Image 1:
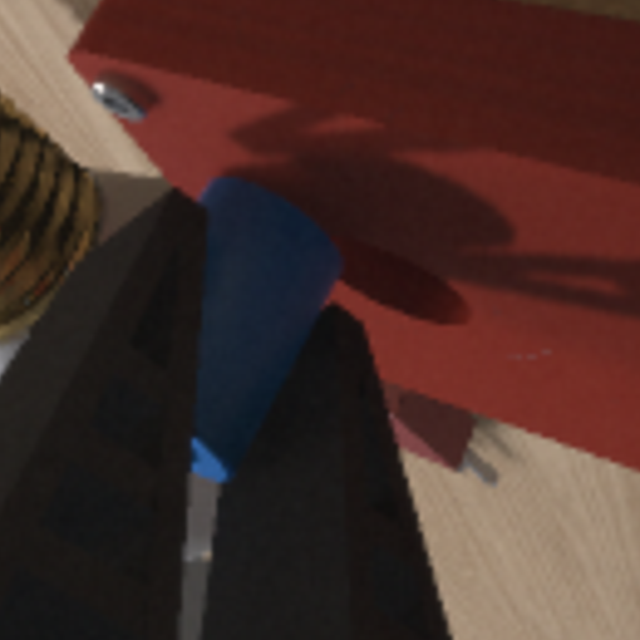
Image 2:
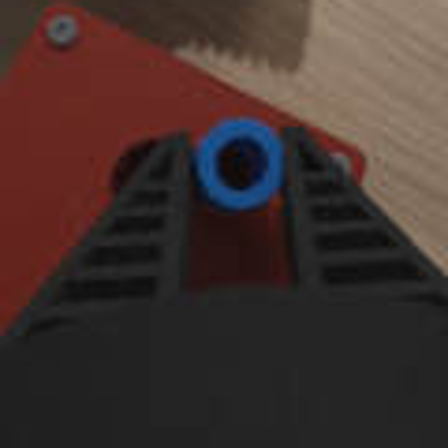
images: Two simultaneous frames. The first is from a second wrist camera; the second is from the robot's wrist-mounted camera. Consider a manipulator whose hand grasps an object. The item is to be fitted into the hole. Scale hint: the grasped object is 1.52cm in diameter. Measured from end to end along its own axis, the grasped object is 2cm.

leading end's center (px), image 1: [273, 227]
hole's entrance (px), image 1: [390, 281]
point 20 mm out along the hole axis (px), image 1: [308, 500]
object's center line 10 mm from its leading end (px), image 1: [217, 324]
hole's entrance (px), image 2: [155, 184]
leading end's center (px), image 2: [228, 171]
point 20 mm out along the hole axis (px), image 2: [146, 179]
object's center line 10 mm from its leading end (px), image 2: [234, 167]
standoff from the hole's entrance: 0.0020 m
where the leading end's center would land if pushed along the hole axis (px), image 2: [228, 172]
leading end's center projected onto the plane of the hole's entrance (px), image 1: [282, 208]
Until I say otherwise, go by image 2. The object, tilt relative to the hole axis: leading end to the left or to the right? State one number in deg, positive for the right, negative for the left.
-7
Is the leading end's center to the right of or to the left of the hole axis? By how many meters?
right, 0.0136 m
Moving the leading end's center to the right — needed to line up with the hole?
no
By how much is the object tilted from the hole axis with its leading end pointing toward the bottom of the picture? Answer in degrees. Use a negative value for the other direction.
1
